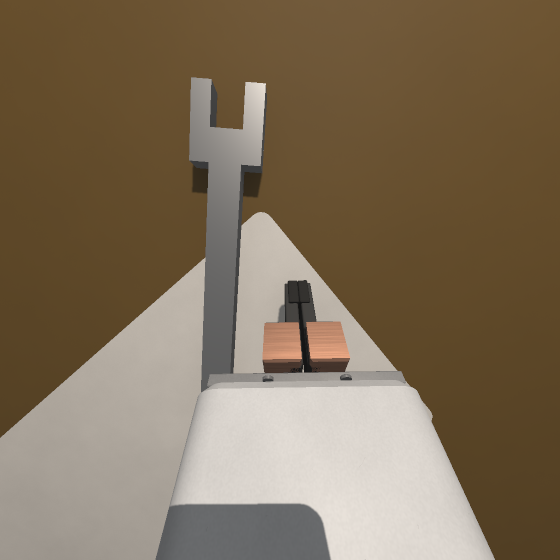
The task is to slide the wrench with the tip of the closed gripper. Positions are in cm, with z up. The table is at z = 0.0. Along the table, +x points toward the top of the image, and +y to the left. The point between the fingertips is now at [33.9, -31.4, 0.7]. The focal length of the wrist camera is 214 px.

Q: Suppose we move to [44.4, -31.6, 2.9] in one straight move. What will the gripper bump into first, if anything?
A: Nothing
